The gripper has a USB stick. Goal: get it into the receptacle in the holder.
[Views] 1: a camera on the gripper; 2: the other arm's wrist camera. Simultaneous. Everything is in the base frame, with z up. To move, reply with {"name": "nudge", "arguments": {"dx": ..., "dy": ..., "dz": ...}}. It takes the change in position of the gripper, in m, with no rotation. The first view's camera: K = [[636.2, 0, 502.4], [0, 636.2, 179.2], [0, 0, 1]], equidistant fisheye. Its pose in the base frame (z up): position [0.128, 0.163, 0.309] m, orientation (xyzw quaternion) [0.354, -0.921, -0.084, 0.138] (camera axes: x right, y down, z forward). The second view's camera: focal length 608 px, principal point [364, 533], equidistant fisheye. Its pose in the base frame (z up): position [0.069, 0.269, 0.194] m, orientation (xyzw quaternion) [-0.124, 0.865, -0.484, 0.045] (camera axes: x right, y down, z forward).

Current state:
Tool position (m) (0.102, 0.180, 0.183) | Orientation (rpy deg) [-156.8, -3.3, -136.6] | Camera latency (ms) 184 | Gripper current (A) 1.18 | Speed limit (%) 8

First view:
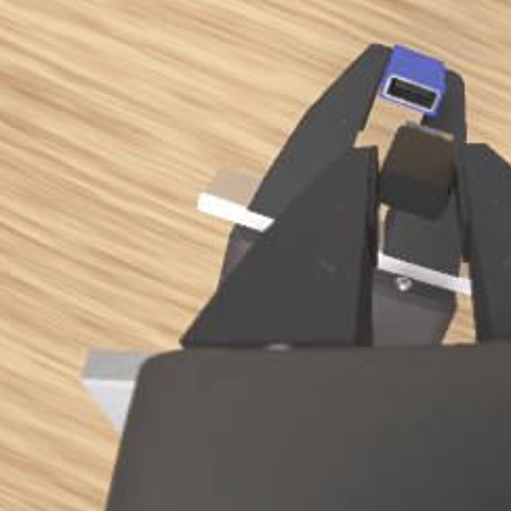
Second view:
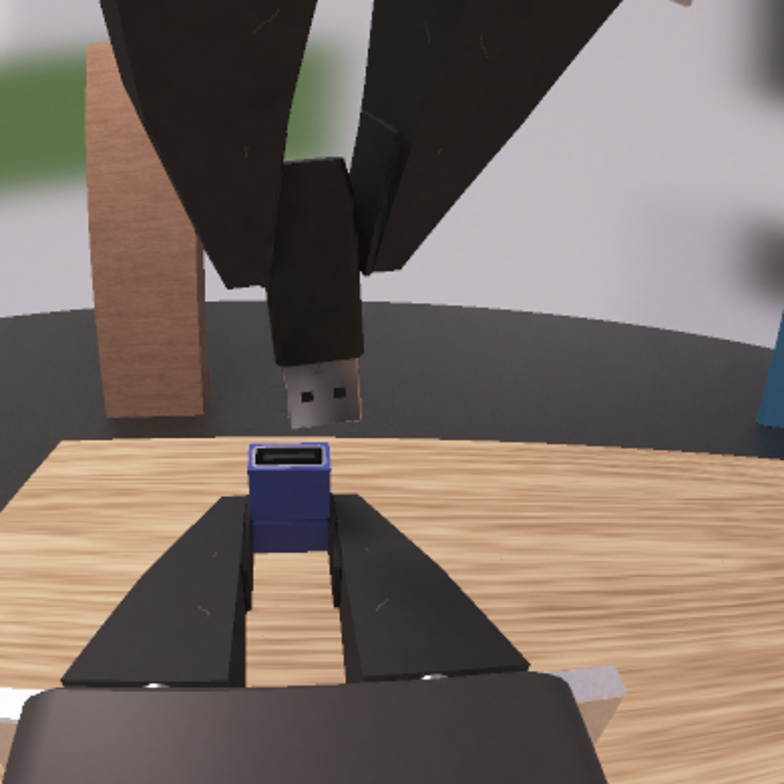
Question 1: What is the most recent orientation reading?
[-156.8, -3.3, -136.6]

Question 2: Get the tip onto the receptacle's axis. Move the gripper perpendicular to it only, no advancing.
{"name": "nudge", "arguments": {"dx": 0.007, "dy": -0.002, "dz": 0.001}}
